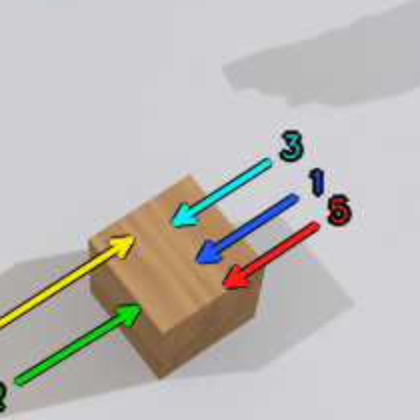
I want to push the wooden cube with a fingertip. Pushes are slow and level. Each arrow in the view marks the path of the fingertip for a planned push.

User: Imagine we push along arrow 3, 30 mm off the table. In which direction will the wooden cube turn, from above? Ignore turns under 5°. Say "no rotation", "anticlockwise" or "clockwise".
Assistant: anticlockwise
